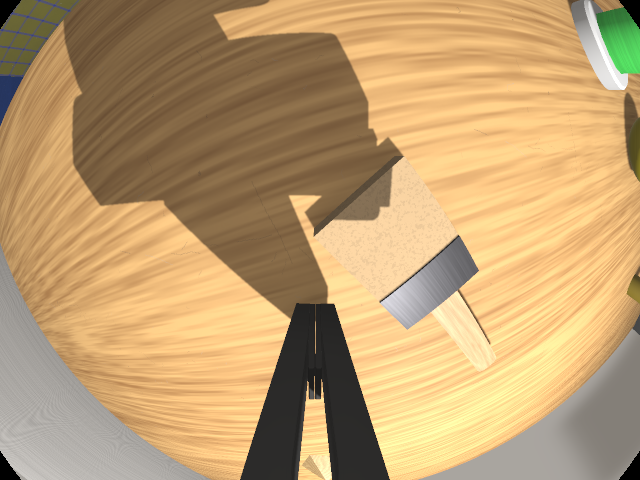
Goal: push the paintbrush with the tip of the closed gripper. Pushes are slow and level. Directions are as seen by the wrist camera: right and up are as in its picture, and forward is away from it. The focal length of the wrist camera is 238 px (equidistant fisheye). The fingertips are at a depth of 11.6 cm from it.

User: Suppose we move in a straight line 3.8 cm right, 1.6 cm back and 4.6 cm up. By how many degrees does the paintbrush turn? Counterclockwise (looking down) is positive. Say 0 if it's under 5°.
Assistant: -25

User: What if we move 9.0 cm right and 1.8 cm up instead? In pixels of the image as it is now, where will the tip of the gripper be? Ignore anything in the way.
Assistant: [472, 281]

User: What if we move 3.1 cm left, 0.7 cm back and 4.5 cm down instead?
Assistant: [258, 397]

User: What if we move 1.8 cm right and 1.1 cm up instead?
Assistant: [352, 300]
